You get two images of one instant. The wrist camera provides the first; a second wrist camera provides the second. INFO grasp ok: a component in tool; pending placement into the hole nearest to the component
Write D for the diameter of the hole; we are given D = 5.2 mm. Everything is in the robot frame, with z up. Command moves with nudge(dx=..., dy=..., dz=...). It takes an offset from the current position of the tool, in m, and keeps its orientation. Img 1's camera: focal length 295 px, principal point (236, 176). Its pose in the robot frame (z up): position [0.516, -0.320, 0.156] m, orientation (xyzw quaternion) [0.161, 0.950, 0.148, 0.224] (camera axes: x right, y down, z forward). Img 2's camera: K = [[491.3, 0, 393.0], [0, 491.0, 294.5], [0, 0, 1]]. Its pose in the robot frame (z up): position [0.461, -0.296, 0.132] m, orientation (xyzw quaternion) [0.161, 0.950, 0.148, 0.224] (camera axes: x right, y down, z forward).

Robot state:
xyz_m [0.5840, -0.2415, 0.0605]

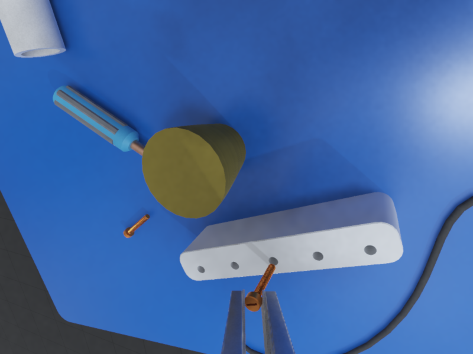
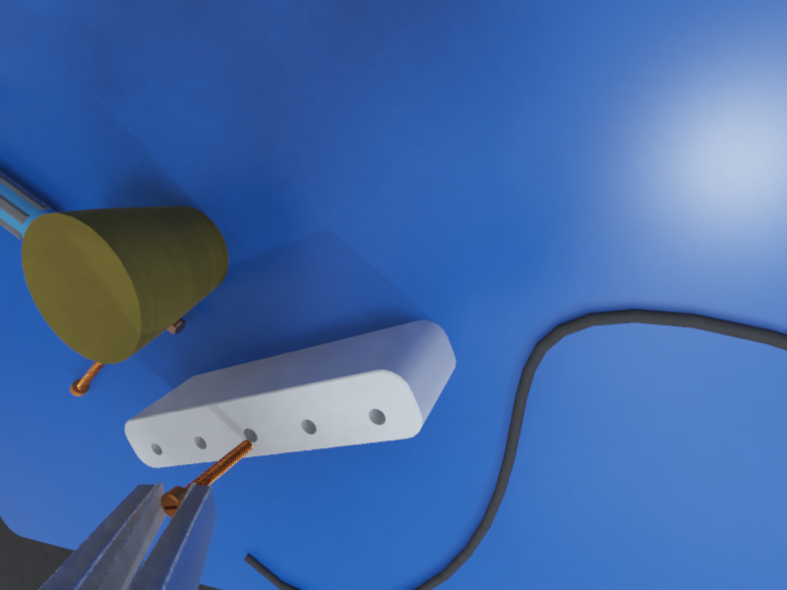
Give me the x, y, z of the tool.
[0.5840, -0.2415, 0.0605]
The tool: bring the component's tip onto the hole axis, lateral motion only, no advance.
nudge(dx=-0.0011, dy=-0.0023, dz=0.0000)
